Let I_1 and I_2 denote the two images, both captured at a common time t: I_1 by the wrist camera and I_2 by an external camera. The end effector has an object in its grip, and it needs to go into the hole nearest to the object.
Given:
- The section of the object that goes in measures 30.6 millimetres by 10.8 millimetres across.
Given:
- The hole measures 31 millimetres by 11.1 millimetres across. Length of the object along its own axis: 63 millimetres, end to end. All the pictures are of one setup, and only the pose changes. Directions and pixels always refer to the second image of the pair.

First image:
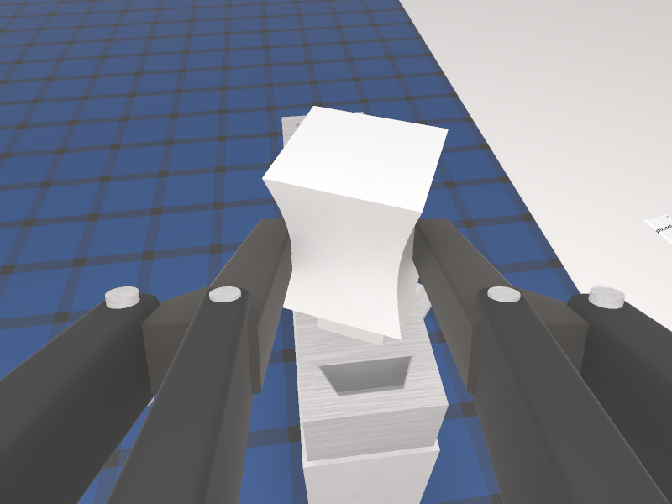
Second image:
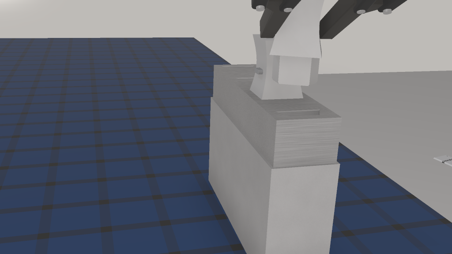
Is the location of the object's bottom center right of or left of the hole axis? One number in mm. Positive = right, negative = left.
-6.6
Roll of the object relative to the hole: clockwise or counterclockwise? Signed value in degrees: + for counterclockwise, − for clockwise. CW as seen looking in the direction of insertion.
-25
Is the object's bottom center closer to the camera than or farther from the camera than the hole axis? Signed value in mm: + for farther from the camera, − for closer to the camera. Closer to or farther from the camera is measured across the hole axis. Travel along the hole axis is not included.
5.6
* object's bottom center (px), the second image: (293, 83)
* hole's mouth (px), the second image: (301, 112)
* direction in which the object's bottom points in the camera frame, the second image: [-0.04, 0.95, 0.32]

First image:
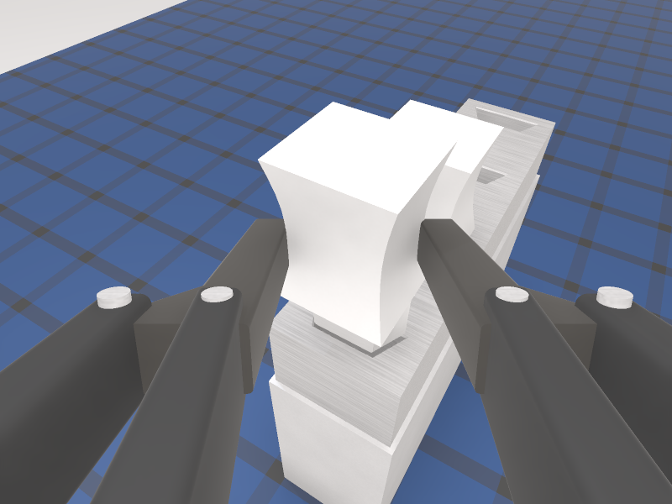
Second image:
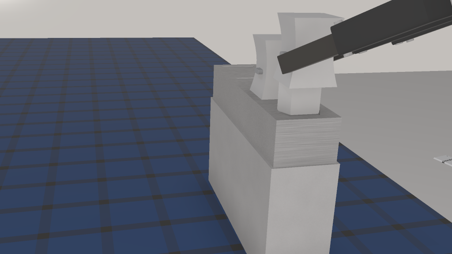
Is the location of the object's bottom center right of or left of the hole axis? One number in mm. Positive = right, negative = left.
0.0
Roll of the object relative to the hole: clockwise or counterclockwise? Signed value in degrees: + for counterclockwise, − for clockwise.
0
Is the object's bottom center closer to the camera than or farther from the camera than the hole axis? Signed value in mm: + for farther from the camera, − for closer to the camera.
0.0
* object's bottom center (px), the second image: (301, 112)
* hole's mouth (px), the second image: (301, 112)
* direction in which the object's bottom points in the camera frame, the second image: [-0.03, 0.95, 0.32]
